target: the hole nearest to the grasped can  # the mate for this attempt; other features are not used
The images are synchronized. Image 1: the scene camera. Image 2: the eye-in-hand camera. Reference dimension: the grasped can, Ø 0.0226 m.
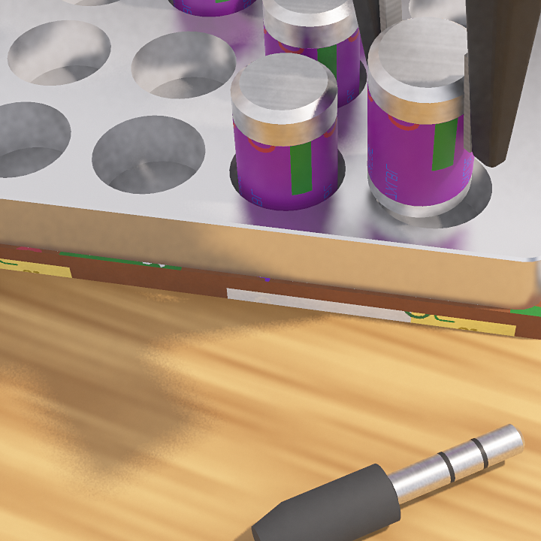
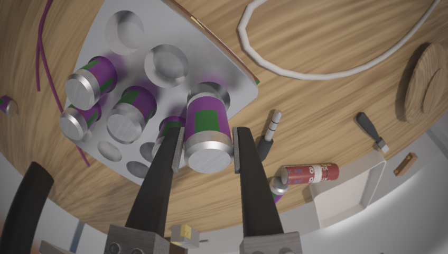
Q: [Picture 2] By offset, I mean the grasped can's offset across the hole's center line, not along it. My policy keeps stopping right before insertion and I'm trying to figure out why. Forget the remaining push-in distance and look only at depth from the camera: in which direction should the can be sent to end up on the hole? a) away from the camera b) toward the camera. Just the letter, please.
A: b
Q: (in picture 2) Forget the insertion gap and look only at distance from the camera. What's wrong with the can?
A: Too far from the camera.
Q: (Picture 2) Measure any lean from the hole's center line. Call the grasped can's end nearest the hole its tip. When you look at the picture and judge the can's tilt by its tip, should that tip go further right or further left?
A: The tip should go further right.
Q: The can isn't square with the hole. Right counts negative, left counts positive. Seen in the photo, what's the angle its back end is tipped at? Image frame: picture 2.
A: -6.3°
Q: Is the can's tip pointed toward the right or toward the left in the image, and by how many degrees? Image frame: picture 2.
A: Toward the left, 6.3°
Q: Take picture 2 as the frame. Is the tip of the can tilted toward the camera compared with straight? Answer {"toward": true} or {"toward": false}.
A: {"toward": true}
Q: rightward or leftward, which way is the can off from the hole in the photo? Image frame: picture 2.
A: leftward
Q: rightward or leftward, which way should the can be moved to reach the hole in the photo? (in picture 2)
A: rightward
